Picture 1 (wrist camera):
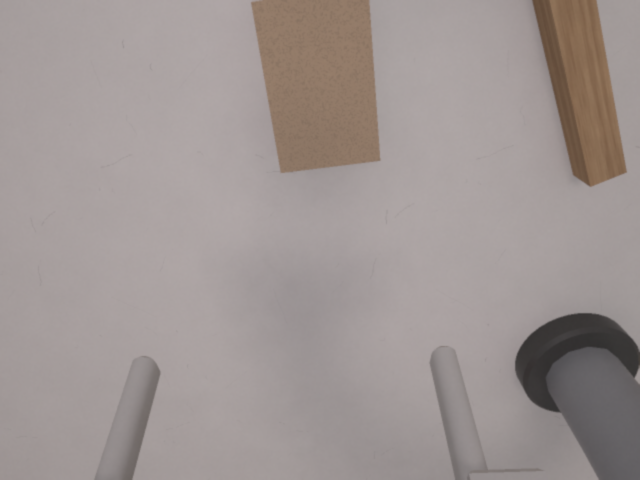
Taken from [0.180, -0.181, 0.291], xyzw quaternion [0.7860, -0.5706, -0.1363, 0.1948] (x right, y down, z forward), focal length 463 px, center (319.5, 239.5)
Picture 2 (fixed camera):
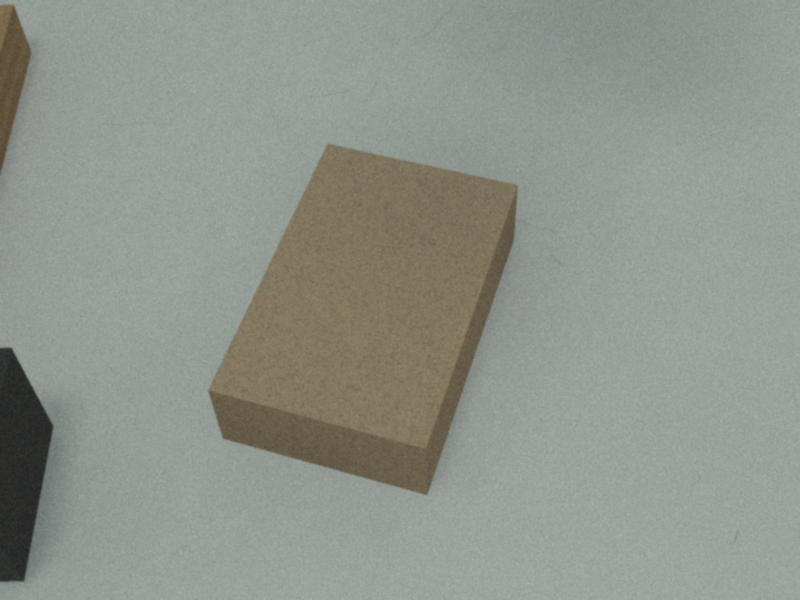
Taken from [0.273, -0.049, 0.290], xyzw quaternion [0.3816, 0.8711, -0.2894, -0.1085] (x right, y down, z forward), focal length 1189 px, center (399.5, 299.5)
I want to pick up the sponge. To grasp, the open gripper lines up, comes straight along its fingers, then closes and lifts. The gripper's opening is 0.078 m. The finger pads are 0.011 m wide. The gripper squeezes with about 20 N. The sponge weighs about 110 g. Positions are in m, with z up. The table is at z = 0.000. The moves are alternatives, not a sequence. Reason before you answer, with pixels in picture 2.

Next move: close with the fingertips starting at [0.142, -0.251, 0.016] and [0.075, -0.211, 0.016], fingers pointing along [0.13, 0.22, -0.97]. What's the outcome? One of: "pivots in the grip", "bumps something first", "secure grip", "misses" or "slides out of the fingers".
Open fingertips: [239, 209] and [484, 154]
Their height above the table: 0.016 m
Way in: clear.
The fingers overlap it by 0.012 m from their tips.
They meet a corner or a slope.
That's too steep for friction to hold.
Answer: slides out of the fingers

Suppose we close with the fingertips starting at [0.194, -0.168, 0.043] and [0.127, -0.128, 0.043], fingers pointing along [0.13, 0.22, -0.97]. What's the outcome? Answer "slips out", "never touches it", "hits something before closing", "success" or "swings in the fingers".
Open fingertips: [294, 439] and [602, 361]
Their height above the table: 0.043 m
Way in: clear.
Between the pads: nothing. They close 0.016 m short of it.
Answer: never touches it

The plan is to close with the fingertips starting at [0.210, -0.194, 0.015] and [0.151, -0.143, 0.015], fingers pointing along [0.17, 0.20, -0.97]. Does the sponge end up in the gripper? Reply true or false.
Open fingertips: [193, 474] and [490, 440]
Their height above the table: 0.015 m
Way in: clear.
The fingers overlap it by 0.012 m from their tips.
They meet a corner or a slope.
That's too steep for friction to hold.
Answer: false

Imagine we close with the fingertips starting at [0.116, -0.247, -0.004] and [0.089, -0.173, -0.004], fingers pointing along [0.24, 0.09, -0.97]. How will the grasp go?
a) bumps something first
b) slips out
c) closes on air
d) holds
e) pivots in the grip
Open fingertips: [314, 211] and [543, 282]
Their height above the table: -0.004 m
Way in: a finger hits the table at [560, 265].
Answer: a

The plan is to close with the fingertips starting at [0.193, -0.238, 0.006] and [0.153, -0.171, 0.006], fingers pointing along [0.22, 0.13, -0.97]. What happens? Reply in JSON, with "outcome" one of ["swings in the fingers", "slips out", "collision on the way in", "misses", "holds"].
Open fingertips: [142, 354] and [406, 402]
Their height above the table: 0.006 m
Way in: a finger hits the sponge at [424, 336].
Answer: {"outcome": "collision on the way in"}
